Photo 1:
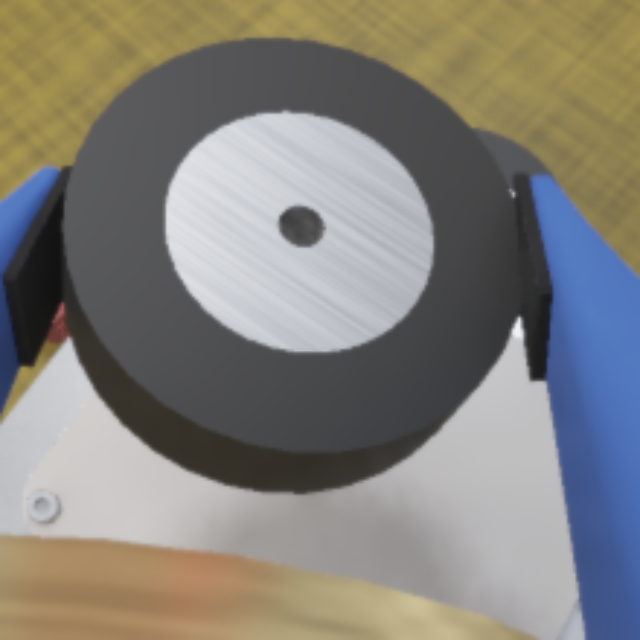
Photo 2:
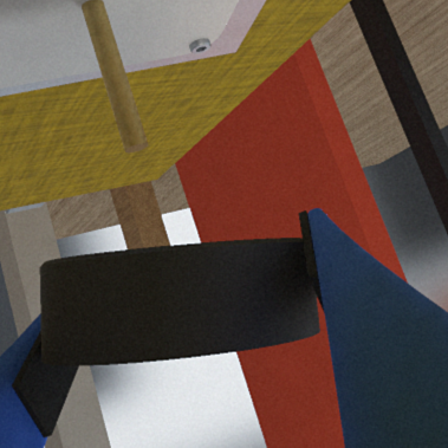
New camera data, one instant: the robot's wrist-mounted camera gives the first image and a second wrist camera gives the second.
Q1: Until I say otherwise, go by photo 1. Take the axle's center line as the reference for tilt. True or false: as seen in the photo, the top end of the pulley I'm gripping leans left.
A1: False
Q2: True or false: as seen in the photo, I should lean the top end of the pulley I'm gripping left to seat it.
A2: True
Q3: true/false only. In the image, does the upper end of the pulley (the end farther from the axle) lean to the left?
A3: false
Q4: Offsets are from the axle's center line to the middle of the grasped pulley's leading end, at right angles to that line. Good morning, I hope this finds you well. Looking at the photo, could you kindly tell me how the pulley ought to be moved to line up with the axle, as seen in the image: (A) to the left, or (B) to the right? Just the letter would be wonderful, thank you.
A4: B
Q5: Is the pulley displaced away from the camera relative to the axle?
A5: Yes
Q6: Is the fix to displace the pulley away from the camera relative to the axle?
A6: No
